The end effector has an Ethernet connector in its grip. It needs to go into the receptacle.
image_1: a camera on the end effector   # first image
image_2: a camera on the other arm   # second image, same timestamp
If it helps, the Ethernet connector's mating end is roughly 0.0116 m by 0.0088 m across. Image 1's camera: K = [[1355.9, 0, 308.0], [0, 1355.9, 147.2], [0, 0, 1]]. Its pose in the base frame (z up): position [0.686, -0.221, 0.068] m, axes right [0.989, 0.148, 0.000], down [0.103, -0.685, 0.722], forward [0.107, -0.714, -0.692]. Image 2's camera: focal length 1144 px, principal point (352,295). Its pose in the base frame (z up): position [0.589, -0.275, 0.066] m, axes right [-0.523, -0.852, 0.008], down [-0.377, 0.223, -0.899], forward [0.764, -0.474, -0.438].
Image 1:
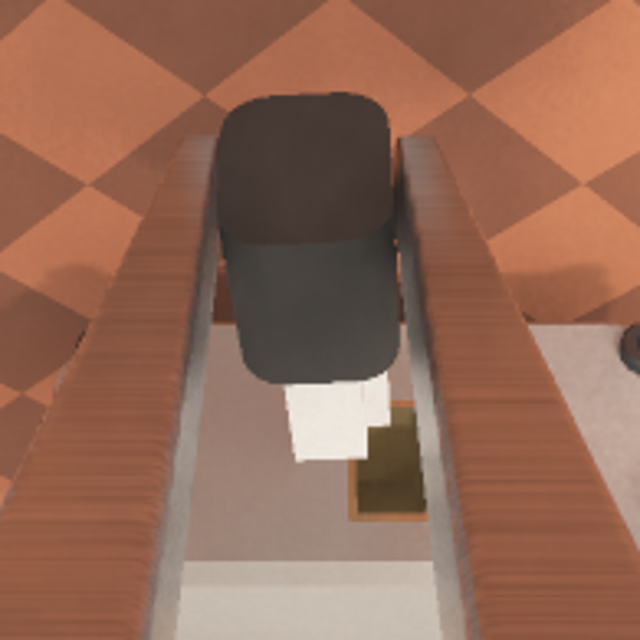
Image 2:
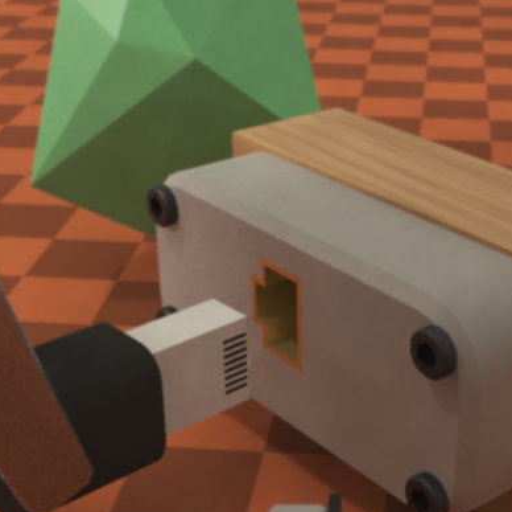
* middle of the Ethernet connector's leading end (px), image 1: (331,406)
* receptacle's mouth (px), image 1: (391,458)
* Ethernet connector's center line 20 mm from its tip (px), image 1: (316,275)
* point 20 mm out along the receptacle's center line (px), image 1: (401,343)
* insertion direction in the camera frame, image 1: [0.00, 0.69, 0.72]
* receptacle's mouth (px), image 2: (281,314)
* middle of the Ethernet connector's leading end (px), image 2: (232,348)
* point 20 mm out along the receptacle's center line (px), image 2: (154,360)
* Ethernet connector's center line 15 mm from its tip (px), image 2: (132,390)
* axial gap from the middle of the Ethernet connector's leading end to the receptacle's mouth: 12 mm
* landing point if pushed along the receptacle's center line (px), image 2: (309,319)
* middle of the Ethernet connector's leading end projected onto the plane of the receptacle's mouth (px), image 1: (329,473)
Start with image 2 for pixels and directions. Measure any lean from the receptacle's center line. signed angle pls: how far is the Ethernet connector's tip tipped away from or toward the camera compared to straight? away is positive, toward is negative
+4°
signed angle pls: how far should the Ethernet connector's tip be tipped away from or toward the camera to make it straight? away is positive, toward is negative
-4°
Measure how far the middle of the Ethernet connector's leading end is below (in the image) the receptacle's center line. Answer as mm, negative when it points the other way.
2
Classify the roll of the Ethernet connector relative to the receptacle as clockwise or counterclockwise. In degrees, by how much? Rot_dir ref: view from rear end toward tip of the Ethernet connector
0 deg
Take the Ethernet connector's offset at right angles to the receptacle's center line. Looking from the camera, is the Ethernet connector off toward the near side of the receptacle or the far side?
Near side
